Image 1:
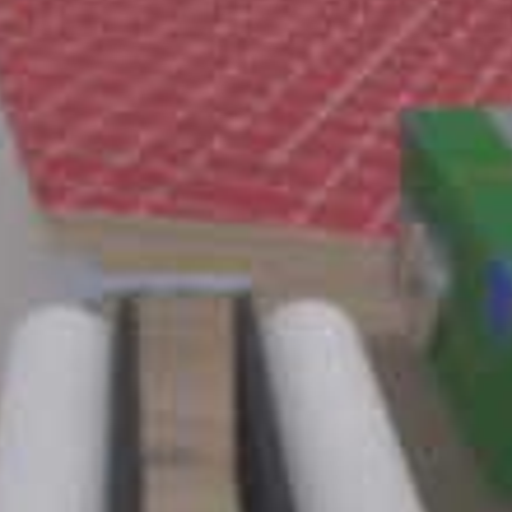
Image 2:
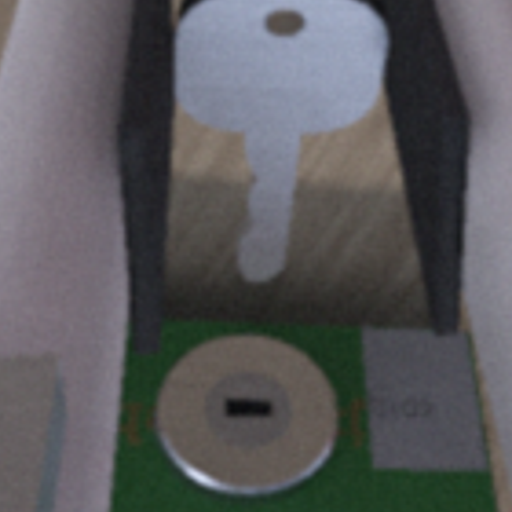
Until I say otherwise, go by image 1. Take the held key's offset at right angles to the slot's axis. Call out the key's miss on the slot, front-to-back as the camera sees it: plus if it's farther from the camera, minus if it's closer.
-3.9 mm
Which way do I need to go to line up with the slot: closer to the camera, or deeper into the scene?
Deeper into the scene.
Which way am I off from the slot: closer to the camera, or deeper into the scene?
Closer to the camera.
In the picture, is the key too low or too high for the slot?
It's too high in the picture.
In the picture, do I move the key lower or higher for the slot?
Move it lower in the picture.
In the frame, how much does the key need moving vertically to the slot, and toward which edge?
1.2 mm, toward the bottom edge
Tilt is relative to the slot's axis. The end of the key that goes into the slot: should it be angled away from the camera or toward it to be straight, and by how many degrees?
Toward the camera, 5°
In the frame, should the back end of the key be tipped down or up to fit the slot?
down
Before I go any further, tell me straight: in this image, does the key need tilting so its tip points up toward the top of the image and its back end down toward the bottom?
Yes
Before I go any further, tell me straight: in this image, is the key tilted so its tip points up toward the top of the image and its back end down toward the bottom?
No
